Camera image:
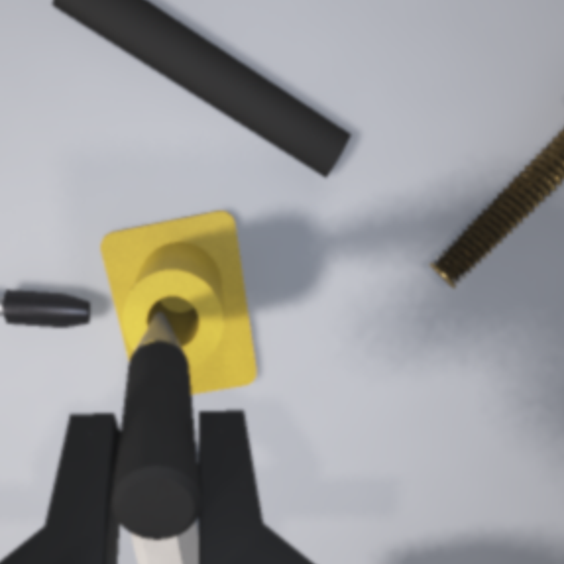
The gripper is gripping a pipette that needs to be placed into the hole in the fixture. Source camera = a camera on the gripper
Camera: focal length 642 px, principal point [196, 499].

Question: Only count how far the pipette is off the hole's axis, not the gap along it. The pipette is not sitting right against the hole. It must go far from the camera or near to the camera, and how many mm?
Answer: Far from the camera, by 1 mm.
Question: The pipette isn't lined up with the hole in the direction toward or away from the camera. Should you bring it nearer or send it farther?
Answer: Farther
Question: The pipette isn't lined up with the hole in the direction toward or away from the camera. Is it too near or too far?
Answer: Too near
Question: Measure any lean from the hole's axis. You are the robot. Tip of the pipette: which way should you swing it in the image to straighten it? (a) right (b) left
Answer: a
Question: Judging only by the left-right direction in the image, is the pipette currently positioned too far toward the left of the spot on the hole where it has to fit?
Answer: Yes
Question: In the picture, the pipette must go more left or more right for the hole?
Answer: More right
